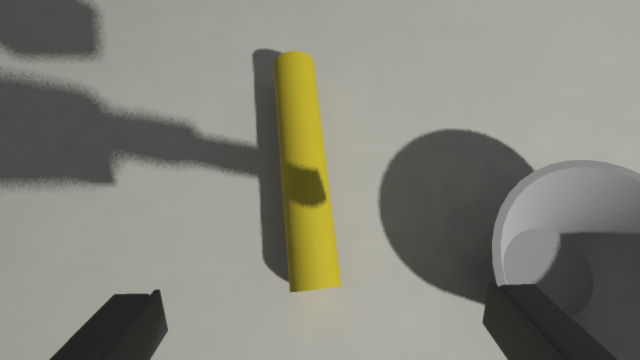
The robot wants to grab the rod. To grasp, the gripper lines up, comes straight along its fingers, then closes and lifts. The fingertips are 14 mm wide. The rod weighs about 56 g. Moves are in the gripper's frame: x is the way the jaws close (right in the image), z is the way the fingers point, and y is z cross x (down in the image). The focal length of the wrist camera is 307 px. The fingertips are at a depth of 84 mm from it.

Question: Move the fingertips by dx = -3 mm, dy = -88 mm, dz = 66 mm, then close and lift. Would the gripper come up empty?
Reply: Yes.

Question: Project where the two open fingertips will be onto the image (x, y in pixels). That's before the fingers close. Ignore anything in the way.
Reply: [200, 8] and [419, 2]

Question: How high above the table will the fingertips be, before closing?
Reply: 75 mm

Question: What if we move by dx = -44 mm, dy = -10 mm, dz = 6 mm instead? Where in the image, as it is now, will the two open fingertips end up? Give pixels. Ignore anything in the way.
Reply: [15, 269] and [322, 262]

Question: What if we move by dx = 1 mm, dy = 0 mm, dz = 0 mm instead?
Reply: [167, 308] and [488, 300]
